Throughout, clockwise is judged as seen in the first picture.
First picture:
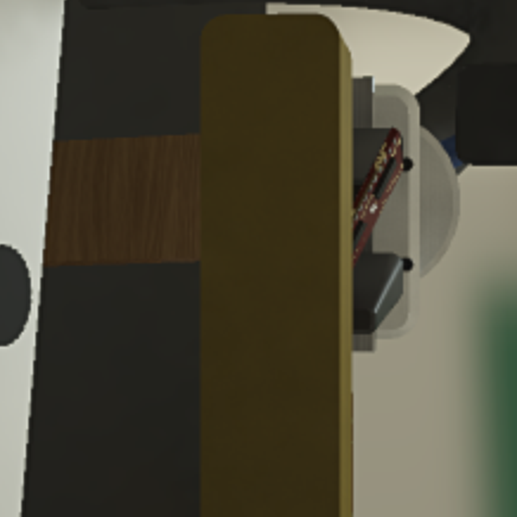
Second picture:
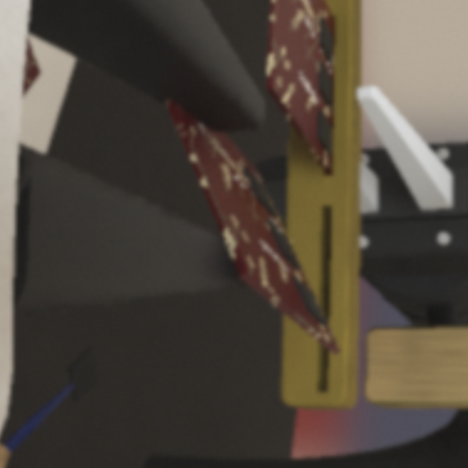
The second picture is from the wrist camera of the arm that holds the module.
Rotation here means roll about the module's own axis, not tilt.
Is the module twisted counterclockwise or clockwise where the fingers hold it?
clockwise
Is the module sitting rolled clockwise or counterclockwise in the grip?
clockwise
